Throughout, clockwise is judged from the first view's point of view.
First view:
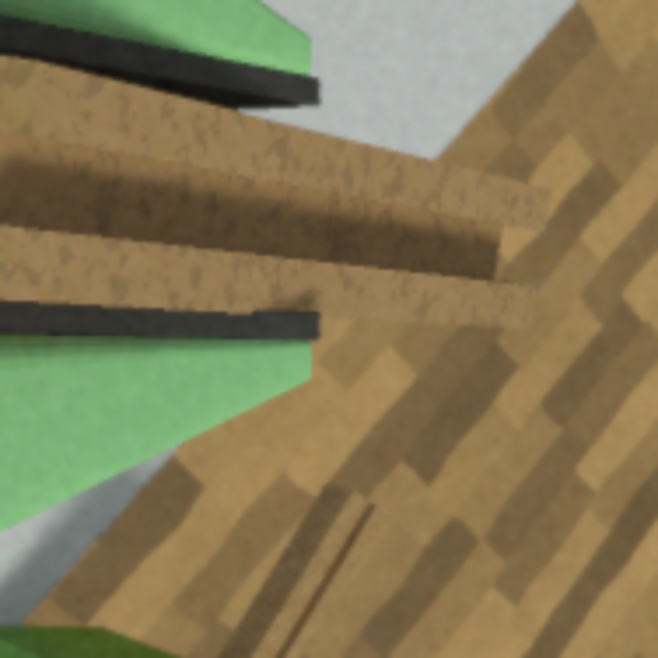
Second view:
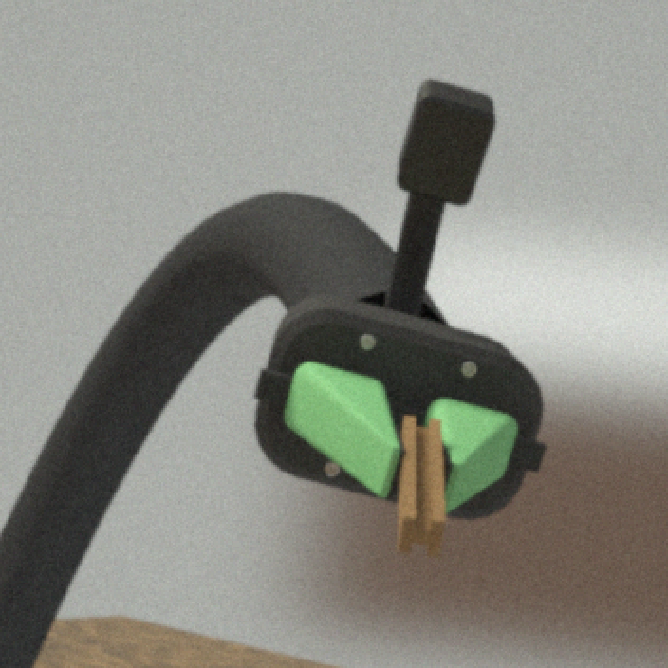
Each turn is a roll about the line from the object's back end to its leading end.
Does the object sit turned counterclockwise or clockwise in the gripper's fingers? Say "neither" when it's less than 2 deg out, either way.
Clockwise
